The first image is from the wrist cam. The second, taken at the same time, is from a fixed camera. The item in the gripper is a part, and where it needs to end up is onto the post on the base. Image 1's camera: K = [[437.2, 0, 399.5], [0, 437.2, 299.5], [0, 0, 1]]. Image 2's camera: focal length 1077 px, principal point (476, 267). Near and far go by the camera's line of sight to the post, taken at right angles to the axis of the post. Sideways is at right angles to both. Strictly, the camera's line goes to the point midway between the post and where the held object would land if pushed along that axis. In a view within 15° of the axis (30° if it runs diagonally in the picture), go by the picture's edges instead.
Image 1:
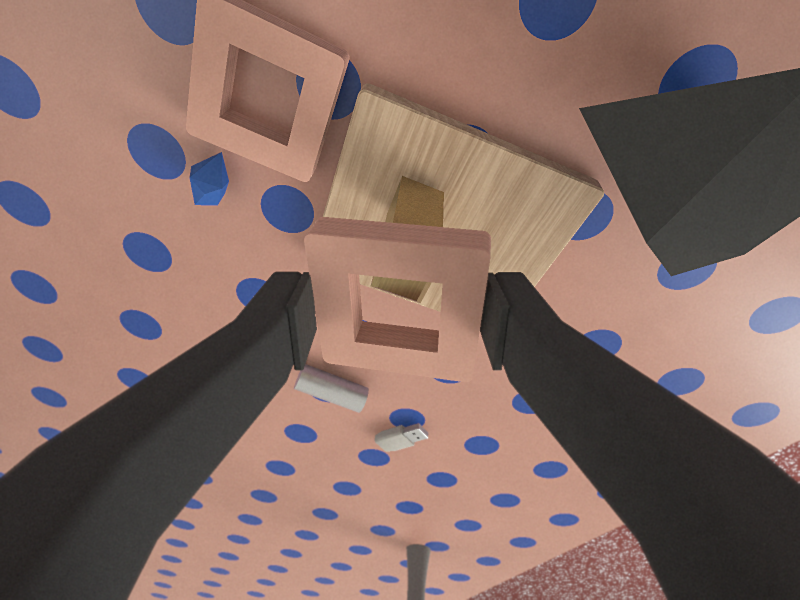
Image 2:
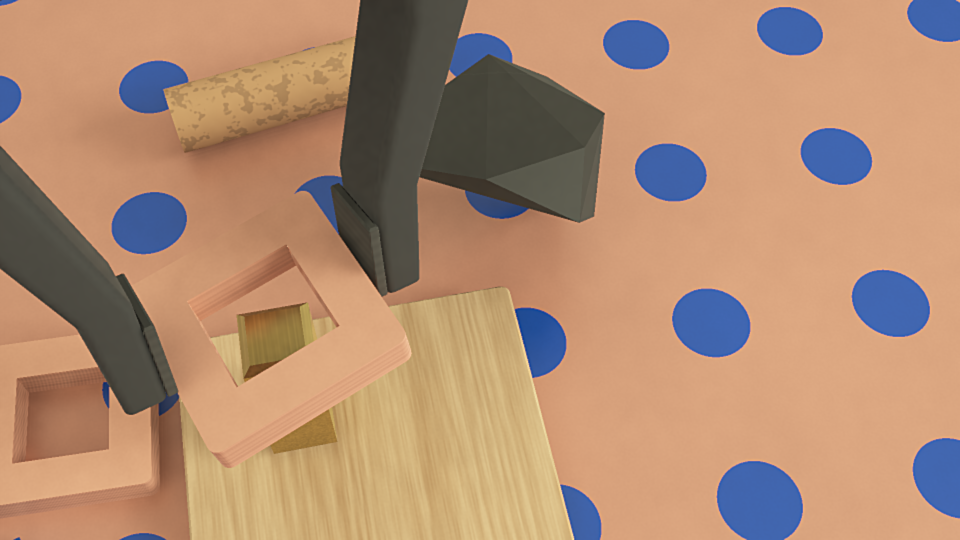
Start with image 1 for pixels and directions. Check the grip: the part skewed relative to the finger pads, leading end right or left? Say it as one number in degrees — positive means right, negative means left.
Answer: 11
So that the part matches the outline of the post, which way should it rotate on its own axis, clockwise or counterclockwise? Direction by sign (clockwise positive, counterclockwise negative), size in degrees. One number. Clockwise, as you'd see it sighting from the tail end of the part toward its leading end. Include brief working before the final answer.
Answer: Across its leading end, its midline runs from (325, 285) to (481, 303)
Matched to the post, that would run from (327, 263) to (473, 324)
So it's rolled about 21° counterclockwise
Final answer: 21
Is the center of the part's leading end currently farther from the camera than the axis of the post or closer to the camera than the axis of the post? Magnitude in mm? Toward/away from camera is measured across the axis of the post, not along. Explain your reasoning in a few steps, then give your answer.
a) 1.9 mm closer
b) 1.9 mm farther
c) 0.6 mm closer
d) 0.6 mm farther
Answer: Image 1: leading end at (401, 294), post at (404, 279)
Image 2: leading end at (273, 333), post at (275, 335)
Let g be the gap along the axis, d the offset away from image 1's camera, and s the offset to the right in image 1
s ≈ -0.4 mm
In image 1 it looks 4.5 mm out along the axis: 0.61 g + 0.79 d = 4.5
In image 2 it looks 0.7 mm out along the axis: 0.48 g - 0.87 d + 0.09 s = 0.7
Solving: g = 4.9 mm, d = 1.9 mm
Final answer: b
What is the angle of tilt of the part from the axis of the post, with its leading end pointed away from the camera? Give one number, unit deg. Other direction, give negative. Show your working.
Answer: If it were straight, the part would be seen about 40° from end-on
It's seen about 39° from end-on
Its tail end leans 40 - 39 = 1° closer to the camera, so its leading end points farther from the camera
Final answer: 1
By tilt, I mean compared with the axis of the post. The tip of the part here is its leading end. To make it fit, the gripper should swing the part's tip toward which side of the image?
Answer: Left
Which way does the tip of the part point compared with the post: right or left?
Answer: Right
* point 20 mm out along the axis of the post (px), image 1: (398, 324)
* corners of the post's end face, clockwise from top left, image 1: (391, 255), (432, 270), (416, 301), (377, 287)
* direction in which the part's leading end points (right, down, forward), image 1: [0.18, -0.61, 0.77]
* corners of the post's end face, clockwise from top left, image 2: (244, 316), (299, 306), (306, 355), (249, 365)
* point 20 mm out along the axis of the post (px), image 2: (261, 293)
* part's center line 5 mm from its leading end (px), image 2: (267, 323)
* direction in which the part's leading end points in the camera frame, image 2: [0.08, 0.49, 0.87]
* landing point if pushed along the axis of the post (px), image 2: (276, 342)
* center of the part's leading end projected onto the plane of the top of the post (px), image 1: (402, 283)
